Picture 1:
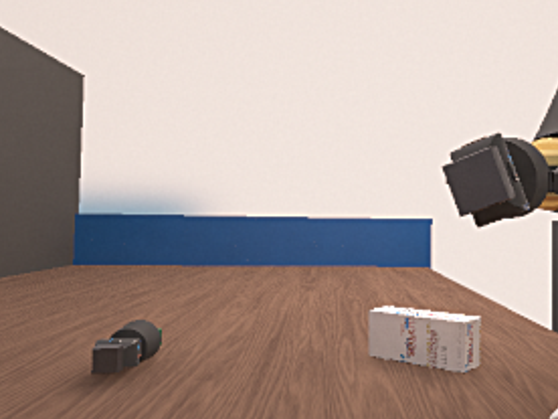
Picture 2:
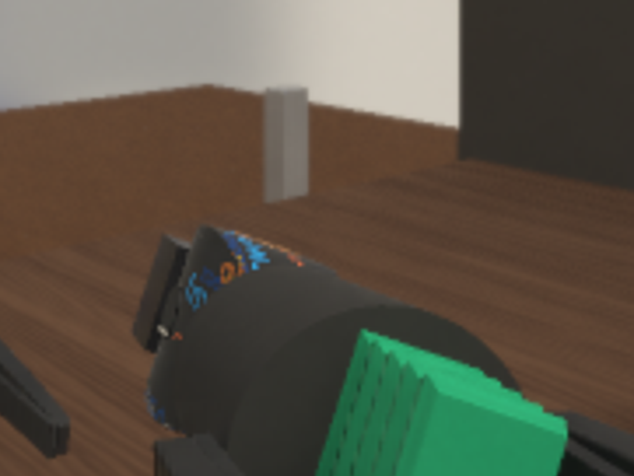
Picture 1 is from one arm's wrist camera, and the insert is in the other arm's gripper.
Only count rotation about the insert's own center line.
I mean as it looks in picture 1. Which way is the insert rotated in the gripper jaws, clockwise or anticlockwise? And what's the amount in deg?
22 deg anticlockwise

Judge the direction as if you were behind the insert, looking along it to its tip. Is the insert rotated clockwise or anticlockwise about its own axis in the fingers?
clockwise

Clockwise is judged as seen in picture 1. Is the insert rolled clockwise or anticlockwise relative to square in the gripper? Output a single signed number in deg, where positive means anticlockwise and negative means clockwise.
22

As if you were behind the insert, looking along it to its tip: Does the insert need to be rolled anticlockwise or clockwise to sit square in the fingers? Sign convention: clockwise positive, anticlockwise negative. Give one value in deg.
-22
